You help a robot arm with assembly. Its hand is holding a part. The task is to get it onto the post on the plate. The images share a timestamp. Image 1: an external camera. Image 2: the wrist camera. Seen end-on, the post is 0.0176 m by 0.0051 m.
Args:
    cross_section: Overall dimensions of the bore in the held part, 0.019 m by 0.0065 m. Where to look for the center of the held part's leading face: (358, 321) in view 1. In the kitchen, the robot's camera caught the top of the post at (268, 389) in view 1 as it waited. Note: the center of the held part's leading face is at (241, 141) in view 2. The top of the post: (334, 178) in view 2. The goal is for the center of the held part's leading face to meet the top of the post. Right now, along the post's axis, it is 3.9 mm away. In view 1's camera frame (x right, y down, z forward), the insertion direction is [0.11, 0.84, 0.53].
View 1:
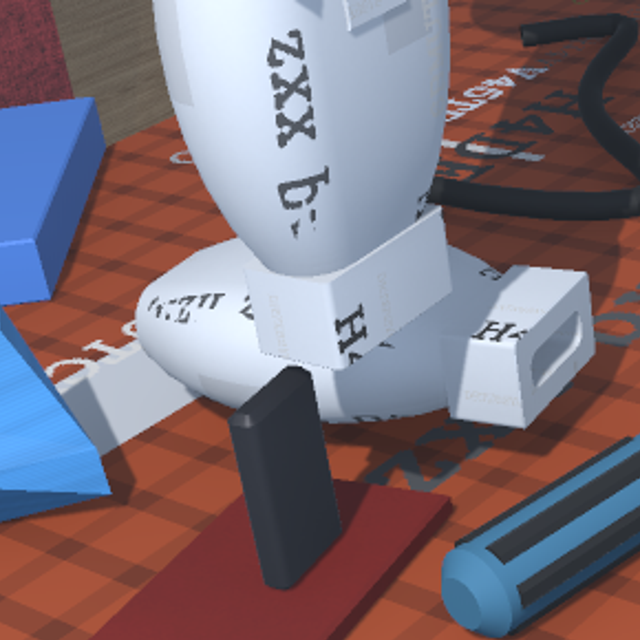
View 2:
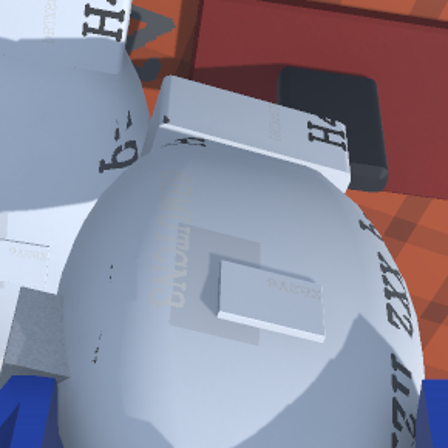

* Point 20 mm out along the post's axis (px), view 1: (241, 261)
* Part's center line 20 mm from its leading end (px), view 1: (337, 194)

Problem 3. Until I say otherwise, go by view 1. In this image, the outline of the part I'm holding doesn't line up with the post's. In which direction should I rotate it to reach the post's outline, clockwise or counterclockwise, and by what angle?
Counterclockwise, 9°.

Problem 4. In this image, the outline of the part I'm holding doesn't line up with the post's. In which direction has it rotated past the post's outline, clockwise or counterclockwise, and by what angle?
Clockwise, 9°.
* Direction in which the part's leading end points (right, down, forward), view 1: [0.11, 0.84, 0.54]
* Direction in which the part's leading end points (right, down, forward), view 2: [0.01, -0.67, 0.74]

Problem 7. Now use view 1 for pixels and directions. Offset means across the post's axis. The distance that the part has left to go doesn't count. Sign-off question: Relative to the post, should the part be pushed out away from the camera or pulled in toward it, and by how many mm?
In toward the camera, 9.0 mm

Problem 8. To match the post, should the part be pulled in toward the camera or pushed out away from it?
Pulled in
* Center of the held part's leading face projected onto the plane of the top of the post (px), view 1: (363, 344)

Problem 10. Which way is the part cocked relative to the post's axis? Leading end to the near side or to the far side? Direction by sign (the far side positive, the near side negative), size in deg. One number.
+1

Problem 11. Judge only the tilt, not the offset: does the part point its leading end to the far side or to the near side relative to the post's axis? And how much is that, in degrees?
1° to the far side
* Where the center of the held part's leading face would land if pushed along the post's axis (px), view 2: (242, 127)
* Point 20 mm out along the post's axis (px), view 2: (339, 256)

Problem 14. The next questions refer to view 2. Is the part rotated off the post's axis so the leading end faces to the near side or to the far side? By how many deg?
1° to the far side
